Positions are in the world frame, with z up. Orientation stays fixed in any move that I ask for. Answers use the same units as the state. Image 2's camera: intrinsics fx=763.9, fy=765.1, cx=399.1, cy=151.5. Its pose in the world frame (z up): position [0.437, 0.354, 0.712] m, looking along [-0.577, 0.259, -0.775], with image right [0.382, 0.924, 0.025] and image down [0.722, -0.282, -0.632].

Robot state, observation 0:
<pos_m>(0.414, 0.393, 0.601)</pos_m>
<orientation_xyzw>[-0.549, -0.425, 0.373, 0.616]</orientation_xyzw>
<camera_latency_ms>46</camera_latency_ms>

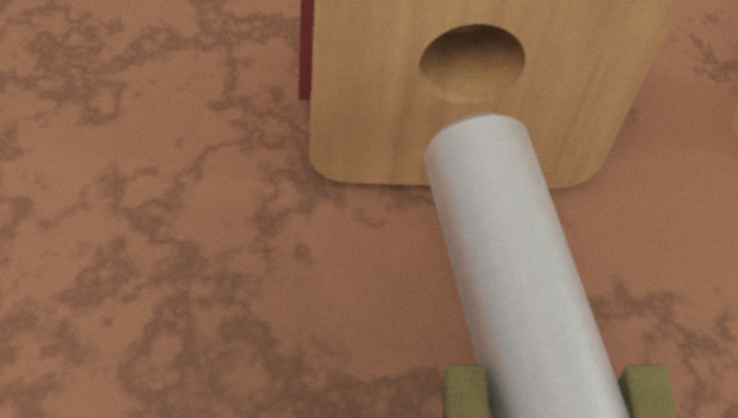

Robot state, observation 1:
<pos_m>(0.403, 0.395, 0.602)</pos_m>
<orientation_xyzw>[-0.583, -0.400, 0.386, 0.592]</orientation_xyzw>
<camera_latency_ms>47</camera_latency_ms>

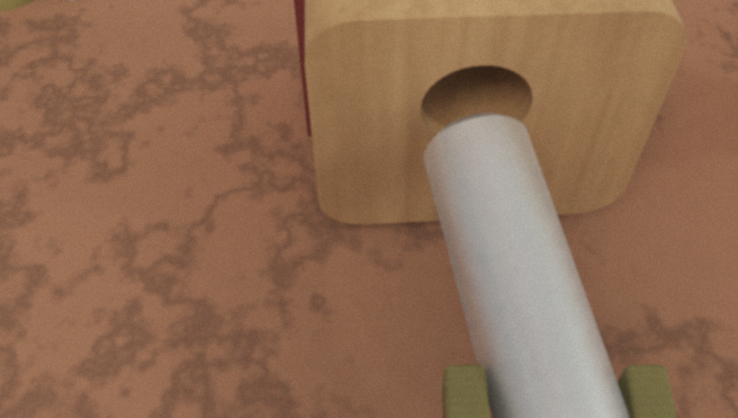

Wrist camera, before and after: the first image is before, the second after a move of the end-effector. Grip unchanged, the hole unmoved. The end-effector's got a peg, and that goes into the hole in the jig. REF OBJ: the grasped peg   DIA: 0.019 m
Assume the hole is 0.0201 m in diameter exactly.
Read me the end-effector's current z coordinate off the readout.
0.602

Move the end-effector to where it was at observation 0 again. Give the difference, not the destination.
(0.011, -0.002, -0.001)

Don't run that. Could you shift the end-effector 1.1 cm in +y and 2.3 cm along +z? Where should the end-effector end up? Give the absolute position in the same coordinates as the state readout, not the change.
(0.403, 0.406, 0.625)
